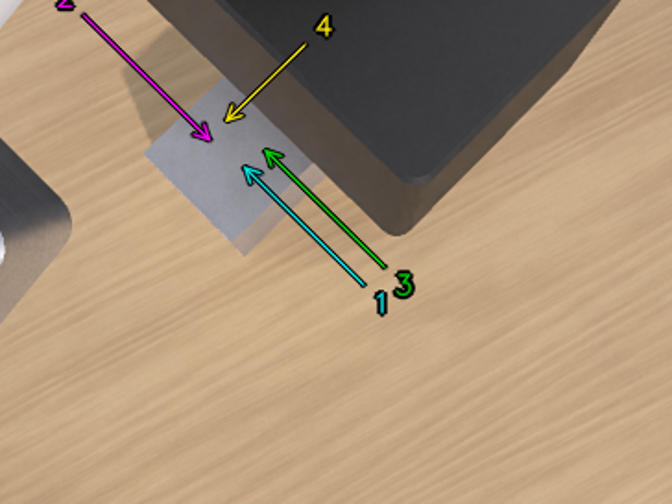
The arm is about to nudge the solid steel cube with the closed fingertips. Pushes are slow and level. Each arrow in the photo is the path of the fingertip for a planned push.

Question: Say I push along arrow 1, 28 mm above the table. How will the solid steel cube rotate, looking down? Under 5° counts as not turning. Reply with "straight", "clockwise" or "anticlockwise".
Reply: straight
